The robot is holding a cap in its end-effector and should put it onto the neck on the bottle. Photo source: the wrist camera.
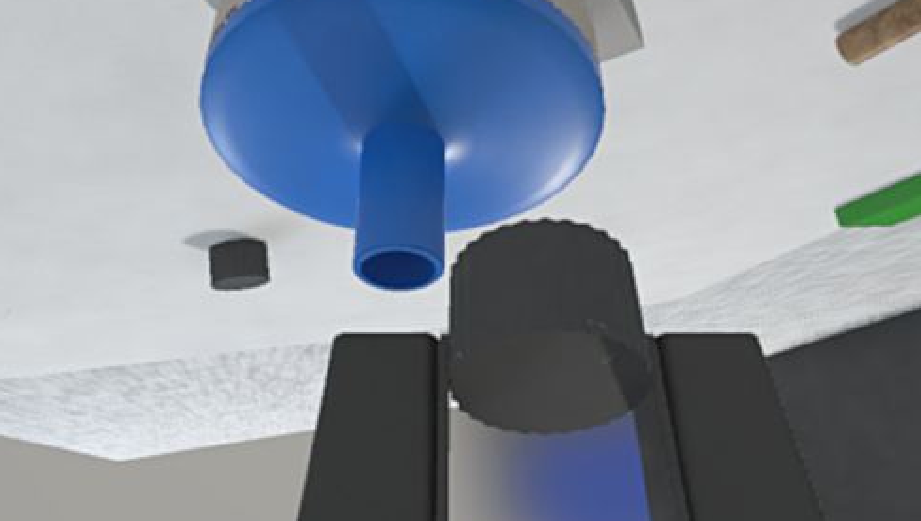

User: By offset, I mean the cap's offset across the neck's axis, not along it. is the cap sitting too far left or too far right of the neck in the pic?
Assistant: too far right

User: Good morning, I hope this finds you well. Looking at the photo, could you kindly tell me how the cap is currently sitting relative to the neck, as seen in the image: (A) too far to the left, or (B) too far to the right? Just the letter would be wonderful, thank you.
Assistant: B

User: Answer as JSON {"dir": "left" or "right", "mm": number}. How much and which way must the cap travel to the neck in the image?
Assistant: {"dir": "left", "mm": 15}

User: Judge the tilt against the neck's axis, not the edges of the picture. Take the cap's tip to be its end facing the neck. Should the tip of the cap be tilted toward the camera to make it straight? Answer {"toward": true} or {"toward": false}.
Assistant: {"toward": true}

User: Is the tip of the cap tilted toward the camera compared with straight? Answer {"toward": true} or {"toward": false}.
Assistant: {"toward": false}

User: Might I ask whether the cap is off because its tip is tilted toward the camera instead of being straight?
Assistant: No

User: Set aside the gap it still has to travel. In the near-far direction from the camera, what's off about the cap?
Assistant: It's too near the camera.

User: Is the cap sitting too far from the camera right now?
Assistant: No

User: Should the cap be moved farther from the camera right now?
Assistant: Yes
